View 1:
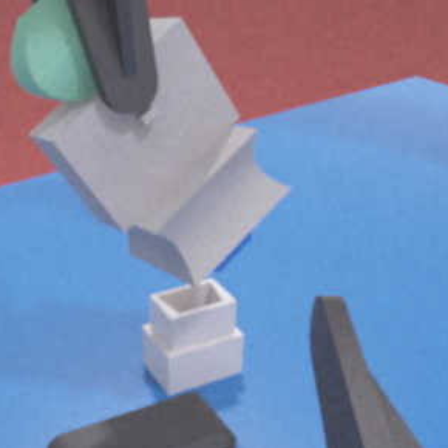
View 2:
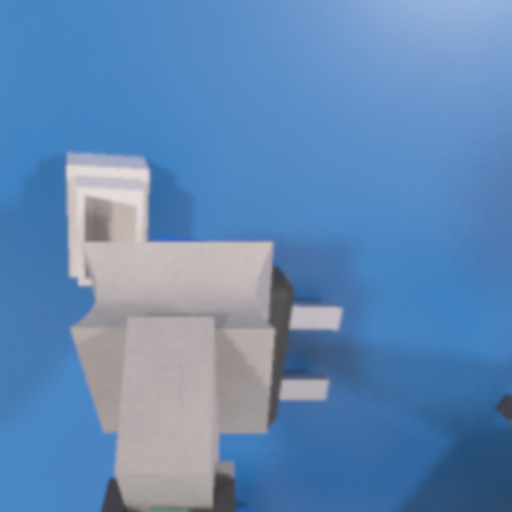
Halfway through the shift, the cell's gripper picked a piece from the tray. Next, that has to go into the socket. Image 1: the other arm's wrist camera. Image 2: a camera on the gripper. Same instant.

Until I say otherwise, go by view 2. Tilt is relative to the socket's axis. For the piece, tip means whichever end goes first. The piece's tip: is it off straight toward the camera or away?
Toward, by 28.1°.
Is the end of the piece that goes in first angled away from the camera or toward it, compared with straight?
toward
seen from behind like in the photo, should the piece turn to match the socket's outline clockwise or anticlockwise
clockwise
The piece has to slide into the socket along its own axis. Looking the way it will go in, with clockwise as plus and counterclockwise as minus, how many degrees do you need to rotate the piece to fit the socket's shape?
+8.3°
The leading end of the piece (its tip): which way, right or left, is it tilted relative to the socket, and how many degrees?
Right, 15.4°
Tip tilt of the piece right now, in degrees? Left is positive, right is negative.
-15.4°
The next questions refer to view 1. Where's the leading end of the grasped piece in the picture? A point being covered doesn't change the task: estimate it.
[225, 251]
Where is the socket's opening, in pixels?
[192, 297]
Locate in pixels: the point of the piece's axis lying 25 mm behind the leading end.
[178, 184]
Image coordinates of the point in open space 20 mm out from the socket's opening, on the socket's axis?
[193, 238]
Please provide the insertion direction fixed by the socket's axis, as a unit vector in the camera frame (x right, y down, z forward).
[0.03, 0.83, 0.56]
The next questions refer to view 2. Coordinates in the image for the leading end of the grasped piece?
[184, 262]
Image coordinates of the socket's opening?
[110, 239]
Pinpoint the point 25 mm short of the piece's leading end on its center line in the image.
[180, 364]
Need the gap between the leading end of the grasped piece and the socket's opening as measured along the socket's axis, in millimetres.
22
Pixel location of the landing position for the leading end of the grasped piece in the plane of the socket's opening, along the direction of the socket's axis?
[172, 232]
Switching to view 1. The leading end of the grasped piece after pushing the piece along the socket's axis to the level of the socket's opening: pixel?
[222, 318]
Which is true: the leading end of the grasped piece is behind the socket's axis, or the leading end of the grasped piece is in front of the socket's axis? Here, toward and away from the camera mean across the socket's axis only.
in front
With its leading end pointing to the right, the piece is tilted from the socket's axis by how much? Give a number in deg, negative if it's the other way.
30.1
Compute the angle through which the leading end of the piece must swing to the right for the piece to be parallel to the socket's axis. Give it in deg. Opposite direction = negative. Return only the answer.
-30.1
